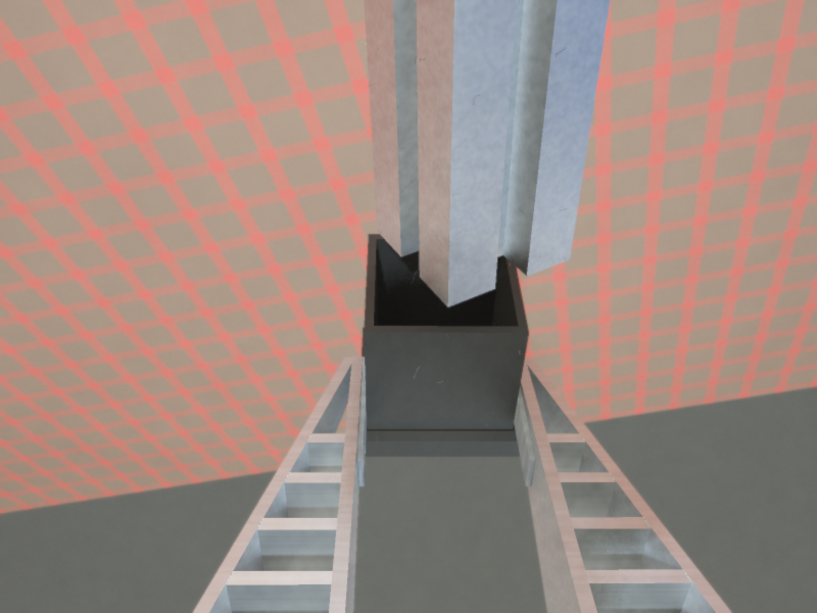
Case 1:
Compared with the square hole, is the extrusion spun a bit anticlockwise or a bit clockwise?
anticlockwise
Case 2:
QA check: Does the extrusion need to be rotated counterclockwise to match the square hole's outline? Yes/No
No
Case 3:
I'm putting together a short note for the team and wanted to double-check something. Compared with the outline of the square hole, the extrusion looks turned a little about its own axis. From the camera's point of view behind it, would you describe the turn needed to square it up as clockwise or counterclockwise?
Clockwise
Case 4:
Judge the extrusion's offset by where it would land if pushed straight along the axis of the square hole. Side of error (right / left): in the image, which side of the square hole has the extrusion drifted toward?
Right
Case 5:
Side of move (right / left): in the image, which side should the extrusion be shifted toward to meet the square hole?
Left
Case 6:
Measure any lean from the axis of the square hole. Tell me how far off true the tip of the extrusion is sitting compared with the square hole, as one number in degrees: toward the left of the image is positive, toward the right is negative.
-2°
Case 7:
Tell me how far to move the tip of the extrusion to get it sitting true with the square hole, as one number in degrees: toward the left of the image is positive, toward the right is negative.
2°
